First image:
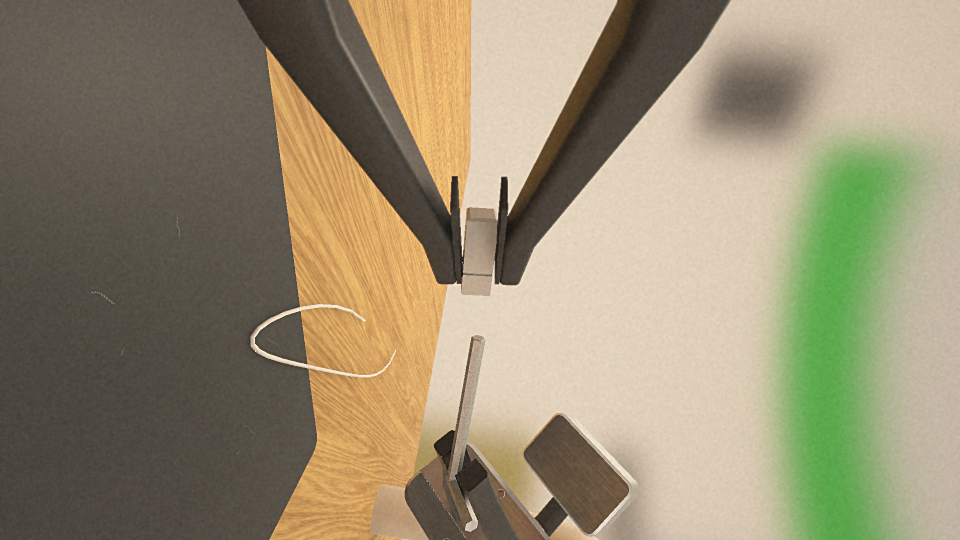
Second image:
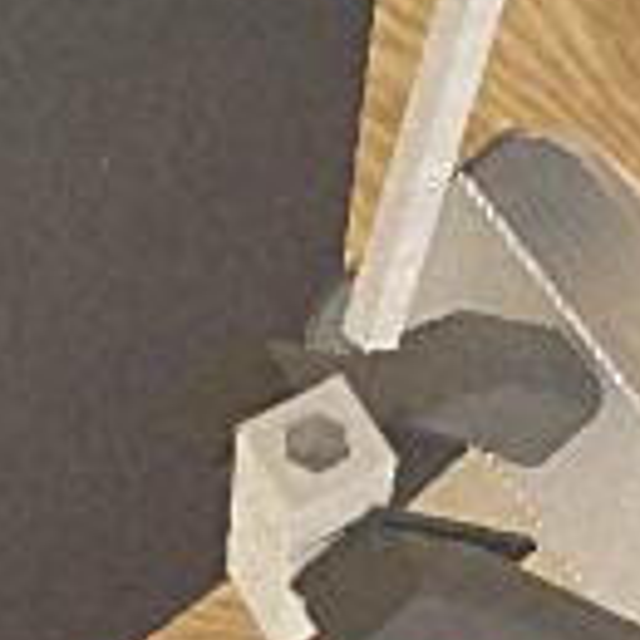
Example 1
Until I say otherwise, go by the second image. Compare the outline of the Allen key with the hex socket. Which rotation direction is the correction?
Counterclockwise
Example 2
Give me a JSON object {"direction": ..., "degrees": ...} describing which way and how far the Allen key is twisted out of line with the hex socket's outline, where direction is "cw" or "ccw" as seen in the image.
{"direction": "cw", "degrees": 17}
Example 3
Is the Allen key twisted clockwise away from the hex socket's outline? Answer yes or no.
Yes
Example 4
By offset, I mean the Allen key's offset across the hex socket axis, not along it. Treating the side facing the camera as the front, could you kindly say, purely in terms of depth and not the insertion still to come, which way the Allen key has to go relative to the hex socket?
Toward the back
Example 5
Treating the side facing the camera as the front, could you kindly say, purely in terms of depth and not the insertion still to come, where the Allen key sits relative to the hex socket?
In front of it
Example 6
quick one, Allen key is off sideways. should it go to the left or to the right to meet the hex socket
to the left
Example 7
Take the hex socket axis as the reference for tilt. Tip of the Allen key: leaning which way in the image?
Left
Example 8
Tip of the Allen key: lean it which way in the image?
Right
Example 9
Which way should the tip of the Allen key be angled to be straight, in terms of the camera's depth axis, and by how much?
Away from the camera, 11°
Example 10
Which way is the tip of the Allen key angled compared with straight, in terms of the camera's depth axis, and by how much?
Toward the camera, 11°
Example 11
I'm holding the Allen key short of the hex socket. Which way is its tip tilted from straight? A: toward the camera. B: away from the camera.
A
